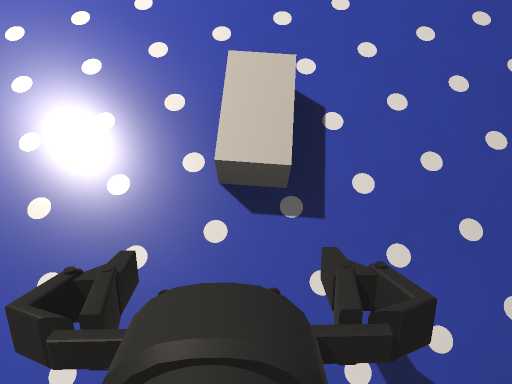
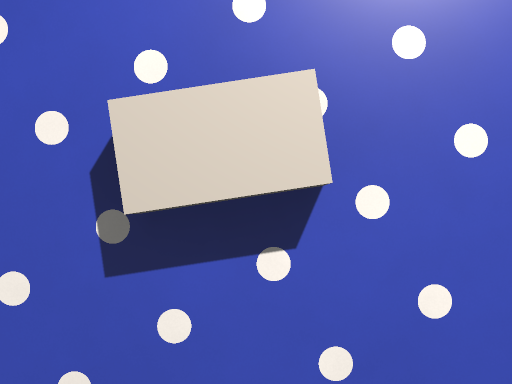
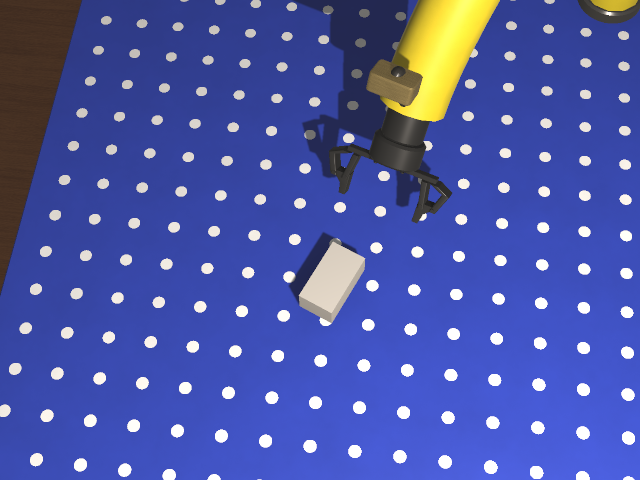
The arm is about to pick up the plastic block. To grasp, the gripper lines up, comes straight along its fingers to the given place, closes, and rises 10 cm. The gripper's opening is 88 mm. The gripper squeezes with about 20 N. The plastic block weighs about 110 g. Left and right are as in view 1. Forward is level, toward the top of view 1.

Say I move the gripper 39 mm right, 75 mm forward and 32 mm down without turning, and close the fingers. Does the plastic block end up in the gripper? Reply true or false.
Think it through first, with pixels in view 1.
Open fingertips: (226, 157) and (366, 155)
Their height above the table: 18 mm
Way in: a finger hits the plastic block at (225, 160).
Answer: false

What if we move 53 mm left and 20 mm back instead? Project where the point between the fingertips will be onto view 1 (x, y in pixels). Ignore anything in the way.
(111, 307)

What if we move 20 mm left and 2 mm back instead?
(187, 268)

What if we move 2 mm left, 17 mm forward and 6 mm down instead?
(226, 233)

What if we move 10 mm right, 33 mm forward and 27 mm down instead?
(250, 218)

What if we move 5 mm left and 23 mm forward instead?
(220, 219)

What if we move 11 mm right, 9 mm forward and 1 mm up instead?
(252, 246)

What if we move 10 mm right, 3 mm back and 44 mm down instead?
(251, 285)
